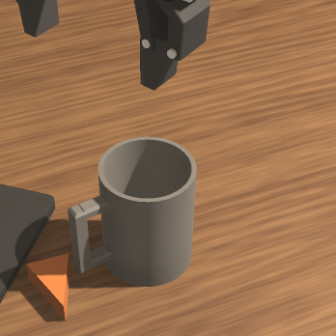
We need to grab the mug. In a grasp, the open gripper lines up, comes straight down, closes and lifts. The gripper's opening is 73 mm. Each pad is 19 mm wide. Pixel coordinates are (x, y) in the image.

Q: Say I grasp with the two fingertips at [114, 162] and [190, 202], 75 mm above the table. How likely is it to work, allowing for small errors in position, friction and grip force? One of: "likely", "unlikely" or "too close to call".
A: too close to call
